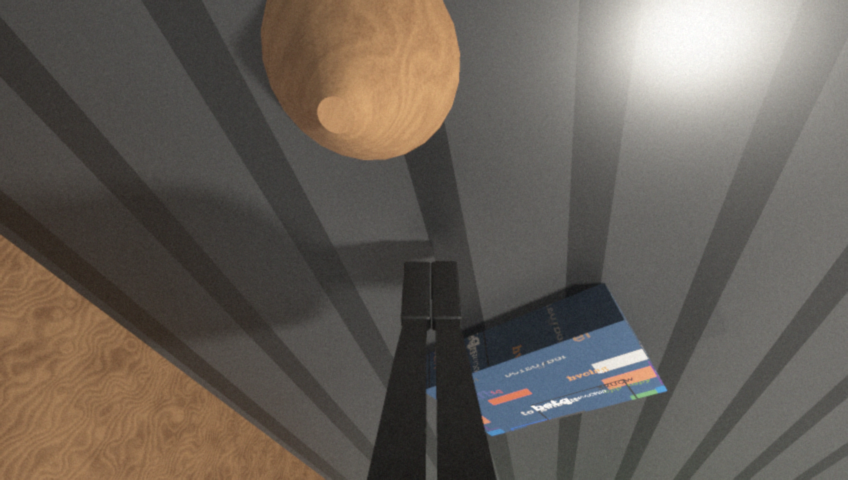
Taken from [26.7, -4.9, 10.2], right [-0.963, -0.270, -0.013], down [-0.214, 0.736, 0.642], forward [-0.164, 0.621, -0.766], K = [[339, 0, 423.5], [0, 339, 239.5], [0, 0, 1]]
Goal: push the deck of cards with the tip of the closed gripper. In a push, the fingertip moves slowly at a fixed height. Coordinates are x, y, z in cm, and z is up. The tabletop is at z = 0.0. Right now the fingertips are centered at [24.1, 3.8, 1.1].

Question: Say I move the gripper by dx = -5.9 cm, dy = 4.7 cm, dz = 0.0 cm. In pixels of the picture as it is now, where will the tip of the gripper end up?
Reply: [520, 357]

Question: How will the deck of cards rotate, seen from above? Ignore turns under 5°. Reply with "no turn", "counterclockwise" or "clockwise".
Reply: no turn
